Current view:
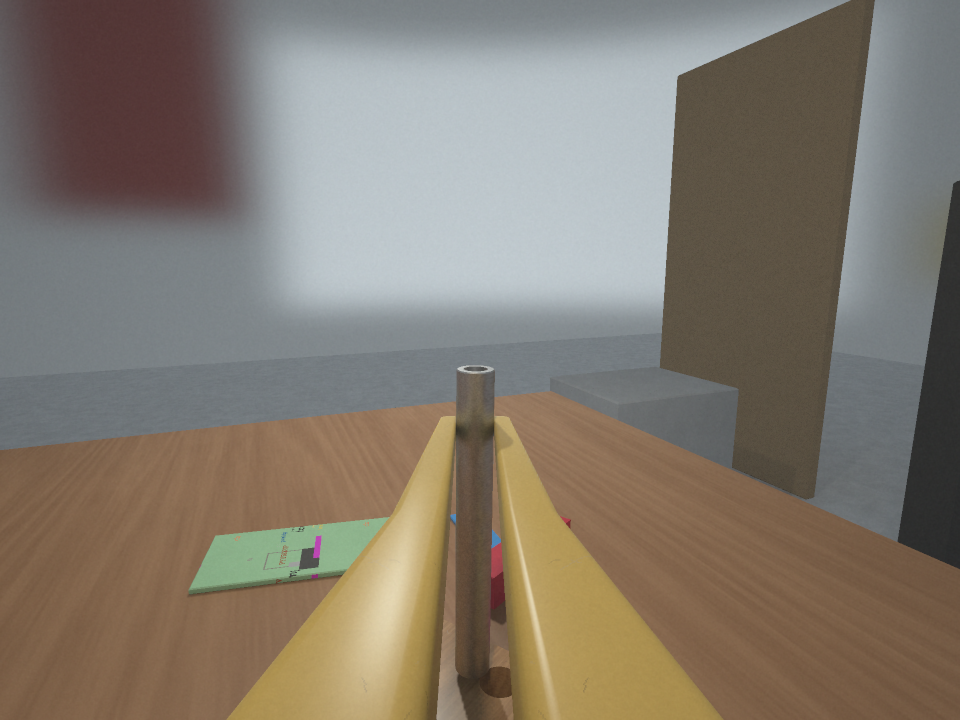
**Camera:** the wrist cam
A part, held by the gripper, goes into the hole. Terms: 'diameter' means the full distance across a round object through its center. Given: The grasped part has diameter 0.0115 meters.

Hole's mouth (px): (499, 681)
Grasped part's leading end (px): (472, 665)
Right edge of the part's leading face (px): (489, 666)
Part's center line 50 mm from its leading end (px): (473, 528)
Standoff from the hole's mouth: 3 mm
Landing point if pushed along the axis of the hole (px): (472, 673)
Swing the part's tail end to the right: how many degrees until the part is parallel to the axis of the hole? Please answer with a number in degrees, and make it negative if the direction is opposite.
-1
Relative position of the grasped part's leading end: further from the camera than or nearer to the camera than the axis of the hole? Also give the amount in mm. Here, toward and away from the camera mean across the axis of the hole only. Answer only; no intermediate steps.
Further, 4 mm
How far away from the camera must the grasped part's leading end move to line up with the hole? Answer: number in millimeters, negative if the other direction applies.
-4
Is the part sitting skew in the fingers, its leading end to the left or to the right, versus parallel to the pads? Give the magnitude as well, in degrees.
Left, 1°
